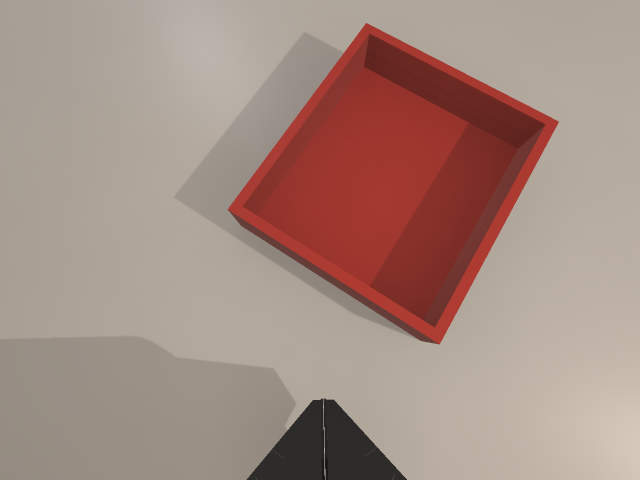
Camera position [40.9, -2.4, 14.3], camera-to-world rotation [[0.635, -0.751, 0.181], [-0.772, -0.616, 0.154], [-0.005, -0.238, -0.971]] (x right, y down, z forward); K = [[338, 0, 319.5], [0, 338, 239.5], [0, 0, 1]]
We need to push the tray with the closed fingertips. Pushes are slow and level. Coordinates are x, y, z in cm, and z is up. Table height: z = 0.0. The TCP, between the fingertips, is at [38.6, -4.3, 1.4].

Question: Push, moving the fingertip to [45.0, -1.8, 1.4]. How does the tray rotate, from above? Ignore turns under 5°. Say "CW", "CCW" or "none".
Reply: none
